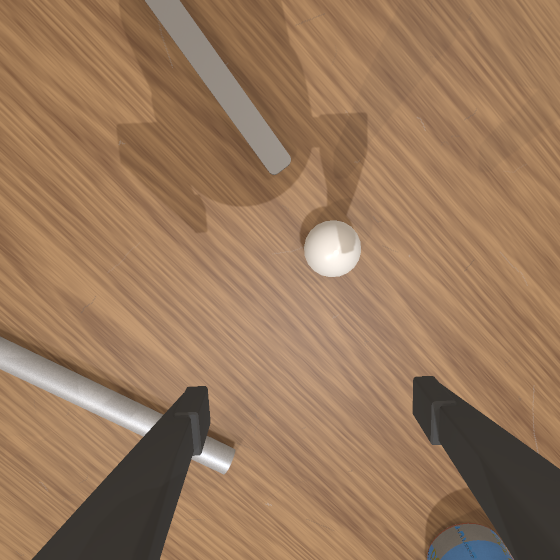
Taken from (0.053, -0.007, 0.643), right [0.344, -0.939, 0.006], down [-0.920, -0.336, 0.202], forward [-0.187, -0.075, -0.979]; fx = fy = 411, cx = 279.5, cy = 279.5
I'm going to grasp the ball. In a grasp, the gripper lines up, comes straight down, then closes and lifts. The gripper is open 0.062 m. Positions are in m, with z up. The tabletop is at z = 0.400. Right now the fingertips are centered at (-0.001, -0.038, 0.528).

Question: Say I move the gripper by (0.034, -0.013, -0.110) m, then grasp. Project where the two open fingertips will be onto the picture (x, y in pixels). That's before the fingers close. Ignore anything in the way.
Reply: (282, 259) and (394, 254)

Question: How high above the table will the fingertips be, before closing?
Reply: 0.017 m

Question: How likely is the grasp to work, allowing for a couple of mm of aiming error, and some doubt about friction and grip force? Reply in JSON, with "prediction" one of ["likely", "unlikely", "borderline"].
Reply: {"prediction": "likely"}

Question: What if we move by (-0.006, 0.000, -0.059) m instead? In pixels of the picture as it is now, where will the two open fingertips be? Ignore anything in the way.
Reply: (226, 351) and (364, 344)

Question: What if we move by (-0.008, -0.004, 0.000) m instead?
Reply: (214, 430) and (414, 422)

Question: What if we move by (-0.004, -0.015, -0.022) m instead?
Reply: (255, 397) and (427, 389)

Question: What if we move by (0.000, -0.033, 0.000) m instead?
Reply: (310, 437) and (509, 429)

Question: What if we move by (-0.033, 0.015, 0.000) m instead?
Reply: (131, 479) and (326, 470)

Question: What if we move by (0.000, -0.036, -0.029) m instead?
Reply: (311, 395) and (474, 388)

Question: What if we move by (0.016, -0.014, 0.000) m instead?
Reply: (271, 373) and (477, 364)

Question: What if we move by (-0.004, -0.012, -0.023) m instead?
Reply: (246, 393) and (416, 385)
